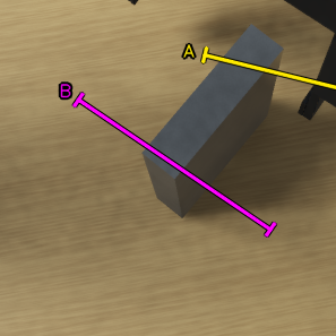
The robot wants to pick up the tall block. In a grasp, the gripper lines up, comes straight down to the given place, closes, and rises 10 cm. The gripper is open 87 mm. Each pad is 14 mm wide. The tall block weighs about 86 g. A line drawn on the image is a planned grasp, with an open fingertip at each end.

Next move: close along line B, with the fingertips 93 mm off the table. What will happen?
The fingers miss it, and close on air.
